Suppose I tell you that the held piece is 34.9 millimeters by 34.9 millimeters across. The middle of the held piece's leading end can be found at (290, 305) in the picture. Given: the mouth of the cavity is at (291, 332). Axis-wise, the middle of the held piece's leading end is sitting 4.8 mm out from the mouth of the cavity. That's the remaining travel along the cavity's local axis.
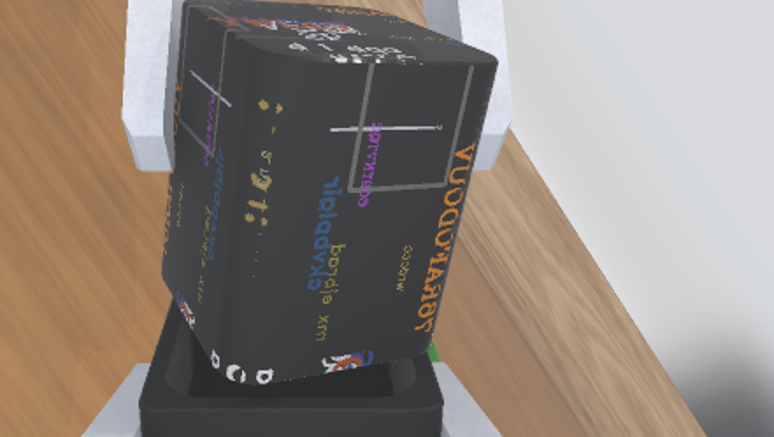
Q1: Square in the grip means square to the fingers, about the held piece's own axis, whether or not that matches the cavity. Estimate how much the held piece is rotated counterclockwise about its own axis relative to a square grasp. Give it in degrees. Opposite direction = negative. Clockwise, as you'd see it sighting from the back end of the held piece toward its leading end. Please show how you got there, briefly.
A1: Across its leading end, its midline runs from (185, 319) to (384, 293)
Square in the fingers, that would run from (180, 293) to (399, 318)
So it's rolled about 25° counterclockwise
Answer: 25
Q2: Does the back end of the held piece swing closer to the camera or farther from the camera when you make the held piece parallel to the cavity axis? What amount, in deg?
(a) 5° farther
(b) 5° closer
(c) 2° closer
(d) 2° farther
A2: a
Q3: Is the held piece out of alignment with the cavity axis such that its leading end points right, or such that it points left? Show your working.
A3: Leading end at (290, 305)
30 mm back along its center line: (318, 126)
If it were straight, that would be at (290, 119)
The difference has a component of 28.2 px right
At about 6.92 px/mm, that's 28.2 / 6.92 = 4.1 mm
Its back end leans asin(4.1 / 30) = 8° that way, so its leading end points left
Answer: left
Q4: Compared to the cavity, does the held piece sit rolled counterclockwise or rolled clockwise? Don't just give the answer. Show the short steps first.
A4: Across its leading end, its midline runs from (185, 319) to (384, 293)
Matched to the cavity, that would run from (180, 292) to (399, 318)
So it's rolled about 26° counterclockwise
Answer: counterclockwise
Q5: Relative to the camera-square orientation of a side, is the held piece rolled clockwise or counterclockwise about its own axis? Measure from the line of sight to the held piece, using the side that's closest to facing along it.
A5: counterclockwise
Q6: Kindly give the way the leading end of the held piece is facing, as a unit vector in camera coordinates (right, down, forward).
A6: [-0.13, 0.92, 0.37]
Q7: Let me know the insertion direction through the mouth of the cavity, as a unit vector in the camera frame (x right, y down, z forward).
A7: [0.00, 0.95, 0.30]
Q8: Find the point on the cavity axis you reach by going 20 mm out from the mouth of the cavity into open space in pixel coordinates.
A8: (290, 215)
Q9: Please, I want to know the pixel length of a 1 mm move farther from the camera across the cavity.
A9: 3.1
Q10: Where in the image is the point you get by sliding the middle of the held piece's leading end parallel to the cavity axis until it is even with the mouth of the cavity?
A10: (291, 332)
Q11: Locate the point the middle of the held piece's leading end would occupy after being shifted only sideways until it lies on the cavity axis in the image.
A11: (290, 306)
